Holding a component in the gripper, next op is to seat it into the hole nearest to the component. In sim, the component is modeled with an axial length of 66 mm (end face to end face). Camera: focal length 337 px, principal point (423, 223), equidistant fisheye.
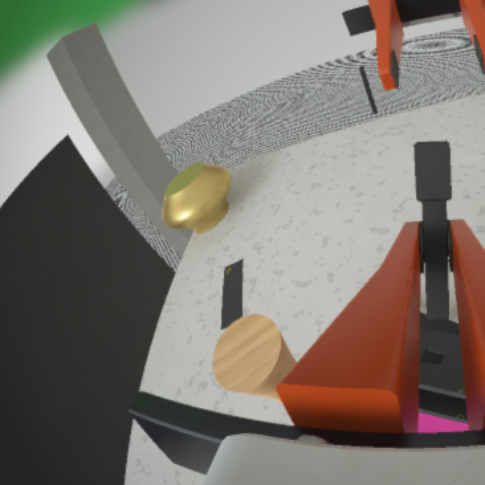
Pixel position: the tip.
(437, 314)
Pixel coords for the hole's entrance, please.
(432, 355)
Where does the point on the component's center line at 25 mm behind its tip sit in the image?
(435, 254)
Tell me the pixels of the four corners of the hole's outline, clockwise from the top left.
(425, 346), (447, 351), (439, 365), (417, 360)
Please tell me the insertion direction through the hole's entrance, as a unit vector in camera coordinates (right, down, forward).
[0.02, 0.96, 0.27]
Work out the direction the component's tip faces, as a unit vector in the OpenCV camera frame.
[0.04, 0.98, 0.21]
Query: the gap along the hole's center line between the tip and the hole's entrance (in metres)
0.0200
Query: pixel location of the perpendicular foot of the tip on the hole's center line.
(432, 315)
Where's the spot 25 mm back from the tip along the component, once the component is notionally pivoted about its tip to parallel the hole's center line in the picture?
(437, 255)
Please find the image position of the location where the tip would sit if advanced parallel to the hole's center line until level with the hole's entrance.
(437, 354)
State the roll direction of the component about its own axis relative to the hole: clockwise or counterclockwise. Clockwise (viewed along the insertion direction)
Counterclockwise
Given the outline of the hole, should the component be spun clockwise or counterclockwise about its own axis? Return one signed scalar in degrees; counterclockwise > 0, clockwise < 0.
-21
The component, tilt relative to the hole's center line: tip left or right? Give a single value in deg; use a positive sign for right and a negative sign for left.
2
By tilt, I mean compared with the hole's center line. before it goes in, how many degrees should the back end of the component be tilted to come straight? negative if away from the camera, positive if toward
+4°
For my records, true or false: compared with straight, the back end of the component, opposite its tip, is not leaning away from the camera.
False
